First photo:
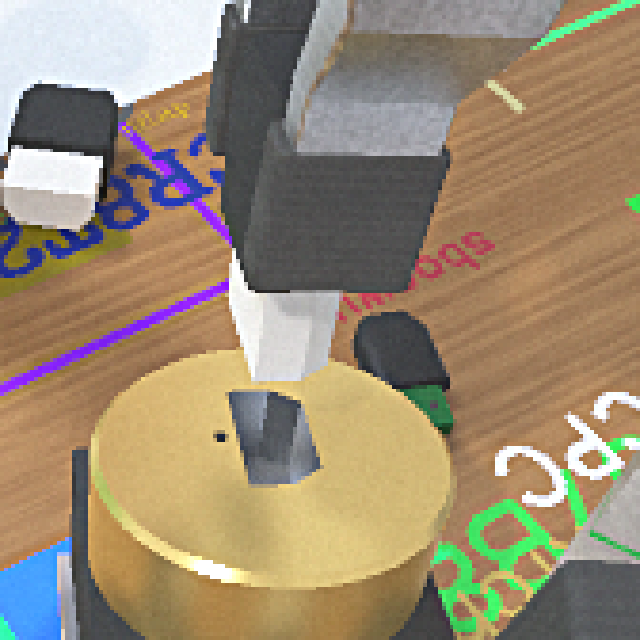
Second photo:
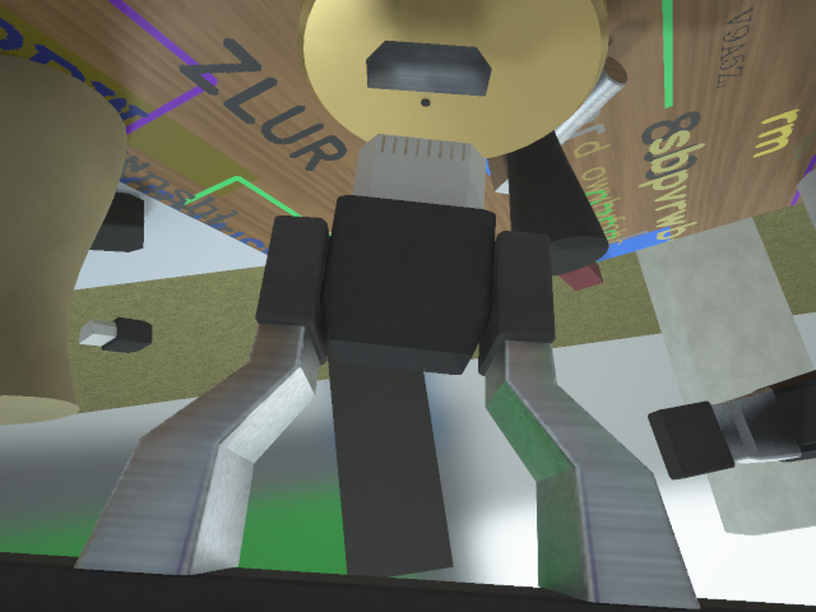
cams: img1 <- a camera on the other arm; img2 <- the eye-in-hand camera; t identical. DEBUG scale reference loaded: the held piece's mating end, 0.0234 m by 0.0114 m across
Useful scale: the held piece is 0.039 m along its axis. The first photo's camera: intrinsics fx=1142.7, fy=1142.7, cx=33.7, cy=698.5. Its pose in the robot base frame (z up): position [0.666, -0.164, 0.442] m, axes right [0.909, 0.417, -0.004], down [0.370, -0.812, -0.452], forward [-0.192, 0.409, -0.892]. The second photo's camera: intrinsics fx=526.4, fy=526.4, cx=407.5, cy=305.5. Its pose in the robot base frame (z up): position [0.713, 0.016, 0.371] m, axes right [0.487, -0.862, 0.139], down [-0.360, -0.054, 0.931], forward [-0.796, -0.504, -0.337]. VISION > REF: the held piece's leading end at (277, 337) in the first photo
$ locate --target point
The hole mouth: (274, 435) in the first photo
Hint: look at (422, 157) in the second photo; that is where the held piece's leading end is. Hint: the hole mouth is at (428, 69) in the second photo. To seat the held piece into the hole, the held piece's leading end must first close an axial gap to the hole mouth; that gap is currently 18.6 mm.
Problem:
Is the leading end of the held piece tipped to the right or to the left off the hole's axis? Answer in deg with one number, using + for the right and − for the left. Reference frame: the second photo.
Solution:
2.4

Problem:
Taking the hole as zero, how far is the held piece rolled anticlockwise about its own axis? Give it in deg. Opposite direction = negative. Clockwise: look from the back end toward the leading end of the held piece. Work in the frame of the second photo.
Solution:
0.0

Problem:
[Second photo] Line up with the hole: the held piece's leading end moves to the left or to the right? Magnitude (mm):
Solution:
Right, 0.1 mm

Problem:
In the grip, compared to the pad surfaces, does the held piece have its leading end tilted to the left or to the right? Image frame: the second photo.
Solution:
Right

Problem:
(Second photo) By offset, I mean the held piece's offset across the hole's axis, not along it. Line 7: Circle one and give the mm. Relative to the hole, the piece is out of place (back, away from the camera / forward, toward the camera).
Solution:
Back, away from the camera, 2.3 mm

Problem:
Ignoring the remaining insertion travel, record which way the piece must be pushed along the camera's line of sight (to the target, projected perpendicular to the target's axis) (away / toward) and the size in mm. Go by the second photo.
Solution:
Toward, 2.3 mm

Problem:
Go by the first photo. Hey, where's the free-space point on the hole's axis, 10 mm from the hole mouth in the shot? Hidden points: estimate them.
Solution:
(283, 384)

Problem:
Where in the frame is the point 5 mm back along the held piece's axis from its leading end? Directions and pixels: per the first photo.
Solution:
(282, 307)

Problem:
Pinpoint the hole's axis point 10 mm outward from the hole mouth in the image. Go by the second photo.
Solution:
(425, 111)

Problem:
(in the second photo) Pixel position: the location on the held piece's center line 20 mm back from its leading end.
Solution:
(411, 254)

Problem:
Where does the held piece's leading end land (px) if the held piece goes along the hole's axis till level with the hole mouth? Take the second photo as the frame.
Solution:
(427, 78)

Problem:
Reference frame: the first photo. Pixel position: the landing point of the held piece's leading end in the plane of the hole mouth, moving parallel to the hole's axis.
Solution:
(260, 435)

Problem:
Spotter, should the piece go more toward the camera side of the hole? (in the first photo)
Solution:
No

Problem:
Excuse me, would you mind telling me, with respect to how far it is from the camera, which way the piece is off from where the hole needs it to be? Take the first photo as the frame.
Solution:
Too near the camera
